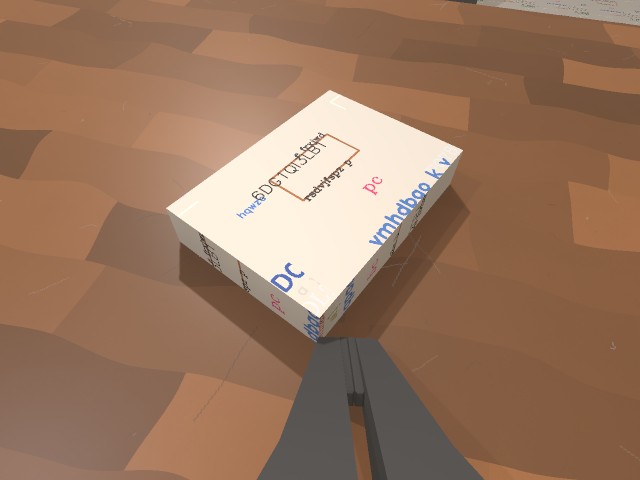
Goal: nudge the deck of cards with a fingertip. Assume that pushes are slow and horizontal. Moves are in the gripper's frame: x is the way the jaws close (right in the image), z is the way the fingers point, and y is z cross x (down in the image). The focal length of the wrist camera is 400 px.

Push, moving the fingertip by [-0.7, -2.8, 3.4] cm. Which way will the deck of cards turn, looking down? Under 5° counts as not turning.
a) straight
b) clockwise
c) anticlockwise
b

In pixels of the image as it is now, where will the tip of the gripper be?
[326, 231]
